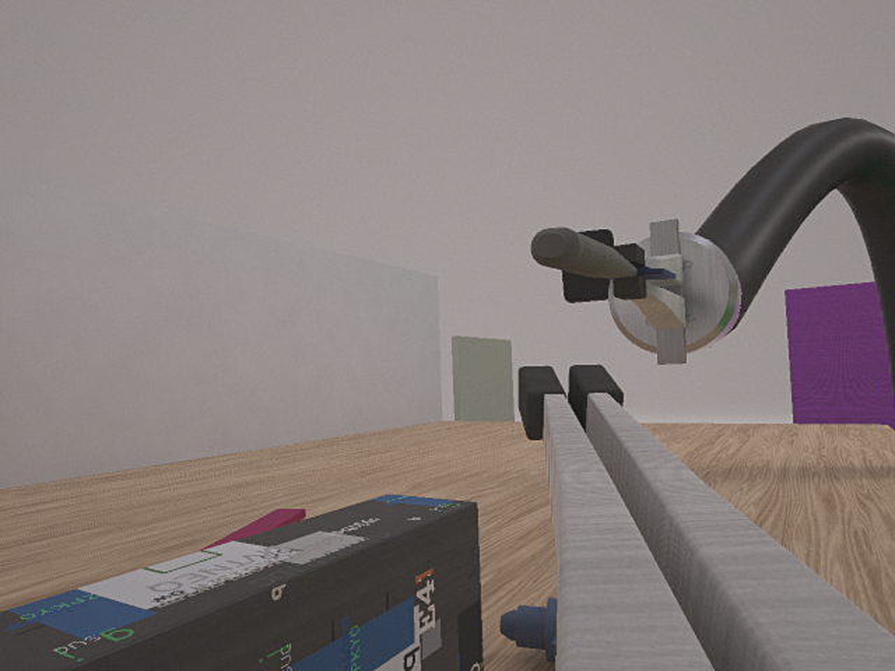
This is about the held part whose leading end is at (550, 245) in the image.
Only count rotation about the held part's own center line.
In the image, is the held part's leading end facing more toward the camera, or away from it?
toward
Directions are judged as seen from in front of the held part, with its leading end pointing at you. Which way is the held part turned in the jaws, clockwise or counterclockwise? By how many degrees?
4° clockwise
